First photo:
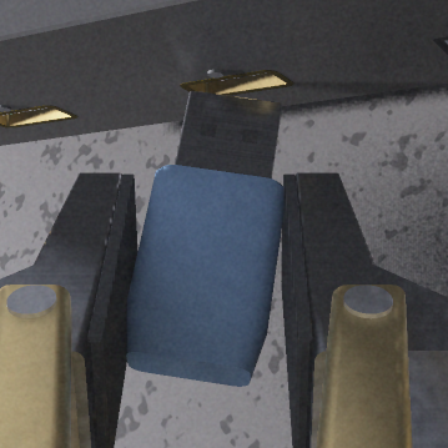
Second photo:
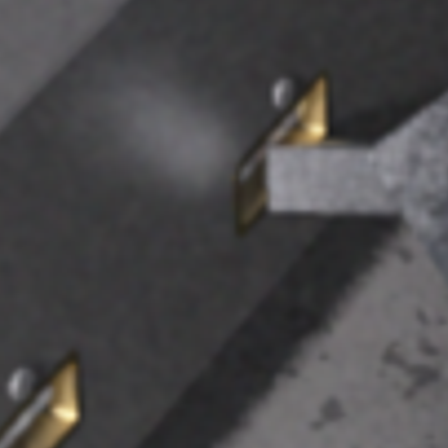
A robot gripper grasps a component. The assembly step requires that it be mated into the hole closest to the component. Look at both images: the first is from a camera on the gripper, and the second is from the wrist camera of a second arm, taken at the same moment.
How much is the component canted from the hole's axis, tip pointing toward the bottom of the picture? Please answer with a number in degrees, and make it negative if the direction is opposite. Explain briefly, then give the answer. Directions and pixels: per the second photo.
Tip at (311, 174)
10 mm back along its center line: (435, 175)
If it were straight, that would be at (439, 212)
The difference has a component of 34.2 px toward the top of the picture
At about 14.43 px/mm, that's 34.2 / 14.43 = 2.4 mm
Its rear end leans asin(2.4 / 10) = 14° that way, so its tip points toward the bottom of the picture
Final answer: +14
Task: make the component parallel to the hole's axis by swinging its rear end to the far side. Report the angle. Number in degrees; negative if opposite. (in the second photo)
+10
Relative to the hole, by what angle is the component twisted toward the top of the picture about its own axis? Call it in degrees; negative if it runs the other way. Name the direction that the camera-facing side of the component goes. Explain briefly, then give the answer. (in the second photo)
Across its tip, its midline runs from (310, 142) to (312, 206)
Matched to the hole, that would run from (302, 147) to (320, 200)
So it's rolled about 30° toward the top of the picture
Final answer: +30
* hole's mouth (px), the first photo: (236, 84)
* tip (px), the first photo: (235, 105)
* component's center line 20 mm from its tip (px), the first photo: (210, 244)
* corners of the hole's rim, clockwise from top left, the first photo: (185, 85), (269, 72), (287, 83), (205, 96)
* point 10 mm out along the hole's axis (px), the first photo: (233, 159)
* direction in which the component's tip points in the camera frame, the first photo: [0.15, -0.82, 0.55]
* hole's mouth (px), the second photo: (282, 152)
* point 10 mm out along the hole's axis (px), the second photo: (410, 190)
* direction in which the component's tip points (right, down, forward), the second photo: [-0.84, 0.04, 0.53]
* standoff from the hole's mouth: 2.5 mm
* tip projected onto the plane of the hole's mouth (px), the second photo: (280, 164)
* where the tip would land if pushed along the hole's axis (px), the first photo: (236, 86)
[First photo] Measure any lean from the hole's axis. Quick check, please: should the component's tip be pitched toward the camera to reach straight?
Yes
